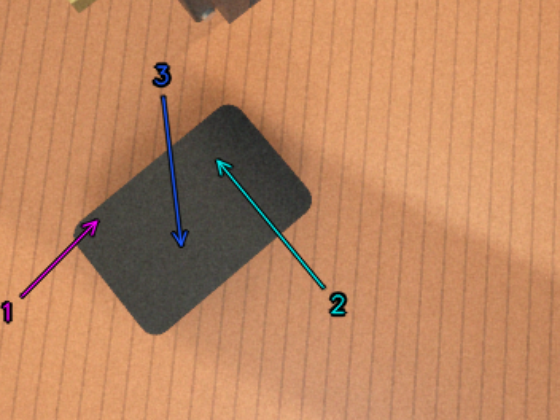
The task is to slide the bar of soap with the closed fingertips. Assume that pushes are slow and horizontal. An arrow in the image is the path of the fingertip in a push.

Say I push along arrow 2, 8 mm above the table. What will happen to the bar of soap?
It slides, and turns counterclockwise by about 40° (seen from above).
